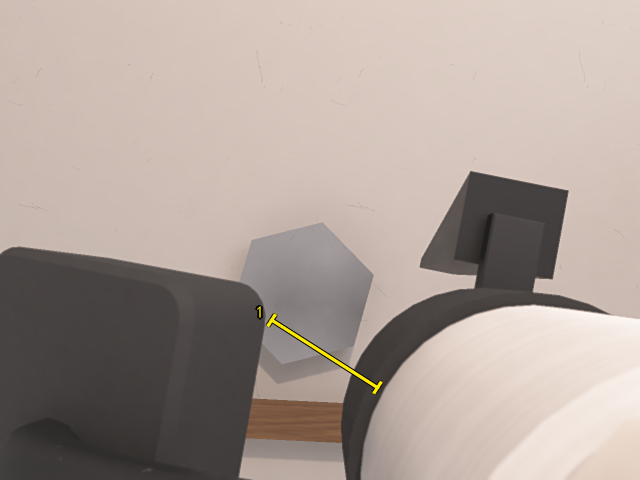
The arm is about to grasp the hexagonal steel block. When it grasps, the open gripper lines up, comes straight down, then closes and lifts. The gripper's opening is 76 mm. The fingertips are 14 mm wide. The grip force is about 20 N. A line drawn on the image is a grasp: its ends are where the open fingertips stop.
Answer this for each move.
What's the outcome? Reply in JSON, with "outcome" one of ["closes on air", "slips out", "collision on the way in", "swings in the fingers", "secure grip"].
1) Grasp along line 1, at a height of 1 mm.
{"outcome": "collision on the way in"}
